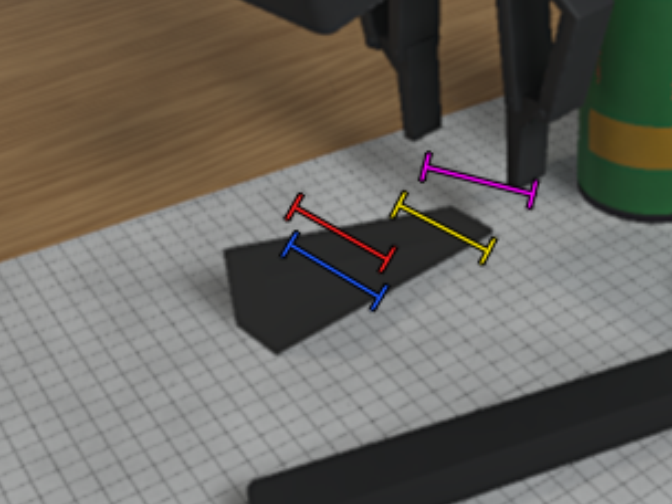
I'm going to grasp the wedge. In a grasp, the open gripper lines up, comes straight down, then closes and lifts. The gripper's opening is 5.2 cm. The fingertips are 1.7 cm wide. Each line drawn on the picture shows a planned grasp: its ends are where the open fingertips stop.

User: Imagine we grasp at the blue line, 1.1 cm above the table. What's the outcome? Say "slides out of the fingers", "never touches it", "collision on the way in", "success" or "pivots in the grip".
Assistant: success
